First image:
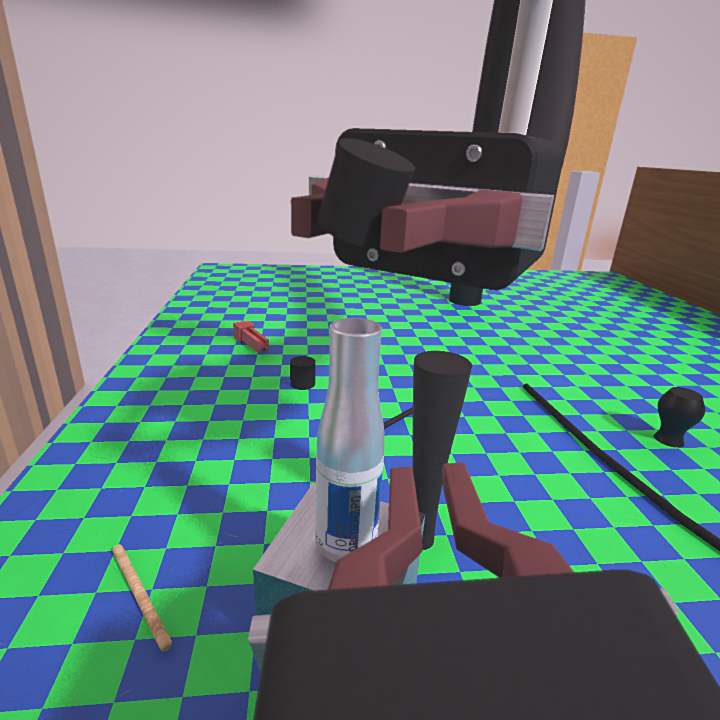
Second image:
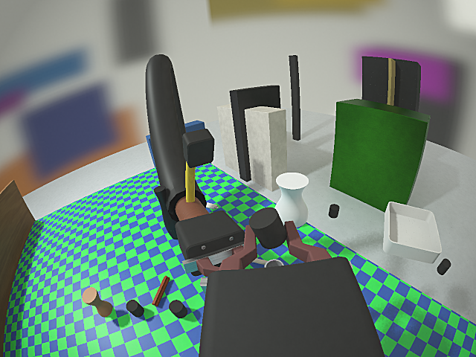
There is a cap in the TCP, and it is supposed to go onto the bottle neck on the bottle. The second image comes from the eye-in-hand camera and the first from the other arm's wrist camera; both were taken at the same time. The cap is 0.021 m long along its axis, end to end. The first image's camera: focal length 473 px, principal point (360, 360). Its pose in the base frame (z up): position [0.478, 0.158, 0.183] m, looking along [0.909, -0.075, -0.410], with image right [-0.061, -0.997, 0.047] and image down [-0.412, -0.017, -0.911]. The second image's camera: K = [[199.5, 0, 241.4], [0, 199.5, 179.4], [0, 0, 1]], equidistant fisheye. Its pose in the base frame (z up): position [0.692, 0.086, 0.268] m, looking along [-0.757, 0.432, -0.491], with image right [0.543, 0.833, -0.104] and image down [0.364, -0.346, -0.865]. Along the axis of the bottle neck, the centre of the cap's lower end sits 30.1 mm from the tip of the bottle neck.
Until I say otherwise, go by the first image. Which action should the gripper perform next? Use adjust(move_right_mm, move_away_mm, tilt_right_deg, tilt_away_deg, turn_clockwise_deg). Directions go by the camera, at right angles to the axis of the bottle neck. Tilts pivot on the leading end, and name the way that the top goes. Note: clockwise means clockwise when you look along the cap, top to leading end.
adjust(2.2, 3.8, -15, 13, 0)
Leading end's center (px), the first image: (352, 230)
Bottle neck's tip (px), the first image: (356, 326)
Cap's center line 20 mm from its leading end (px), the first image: (375, 159)
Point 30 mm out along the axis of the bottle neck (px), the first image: (360, 228)
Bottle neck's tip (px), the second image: (274, 266)
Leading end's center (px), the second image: (273, 238)
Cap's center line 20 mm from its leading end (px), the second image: (263, 218)
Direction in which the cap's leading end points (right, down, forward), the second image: [0.43, 0.81, 0.40]
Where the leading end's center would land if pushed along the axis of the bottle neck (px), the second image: (273, 262)
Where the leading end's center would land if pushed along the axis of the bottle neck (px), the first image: (348, 329)
